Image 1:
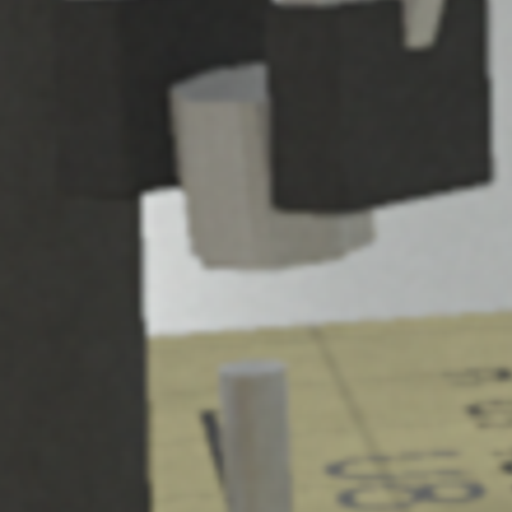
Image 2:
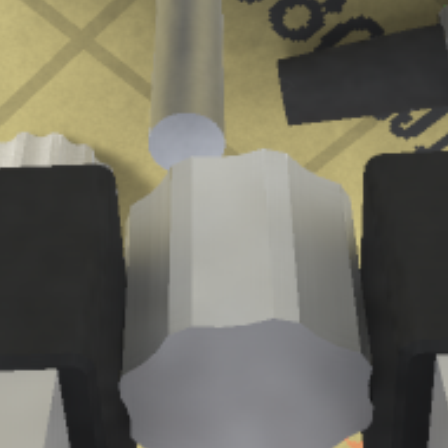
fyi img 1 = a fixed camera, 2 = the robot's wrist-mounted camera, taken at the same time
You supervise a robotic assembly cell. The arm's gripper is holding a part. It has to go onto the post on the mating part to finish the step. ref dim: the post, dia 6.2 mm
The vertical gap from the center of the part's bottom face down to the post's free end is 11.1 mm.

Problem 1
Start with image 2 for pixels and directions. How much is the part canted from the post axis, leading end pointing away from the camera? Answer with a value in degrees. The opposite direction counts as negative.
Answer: -5.5
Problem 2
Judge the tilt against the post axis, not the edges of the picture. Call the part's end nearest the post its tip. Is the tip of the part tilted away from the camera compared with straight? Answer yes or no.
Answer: no
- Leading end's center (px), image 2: (241, 230)
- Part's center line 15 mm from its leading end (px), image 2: (247, 397)
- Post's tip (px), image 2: (186, 144)
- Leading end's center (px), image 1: (283, 249)
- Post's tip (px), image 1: (252, 367)
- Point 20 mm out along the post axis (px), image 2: (183, 319)
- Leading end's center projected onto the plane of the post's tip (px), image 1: (289, 370)
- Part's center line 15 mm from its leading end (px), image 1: (265, 86)
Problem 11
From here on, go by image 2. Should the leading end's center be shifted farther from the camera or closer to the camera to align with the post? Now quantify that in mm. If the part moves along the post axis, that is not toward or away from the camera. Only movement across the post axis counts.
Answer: Farther, 0.2 mm
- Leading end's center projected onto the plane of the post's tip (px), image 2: (238, 141)
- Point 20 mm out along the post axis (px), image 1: (241, 148)
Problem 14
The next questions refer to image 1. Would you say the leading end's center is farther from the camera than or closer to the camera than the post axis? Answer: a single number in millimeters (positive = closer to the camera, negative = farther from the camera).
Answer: 2.6
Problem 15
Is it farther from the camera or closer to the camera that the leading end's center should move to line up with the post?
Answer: Farther
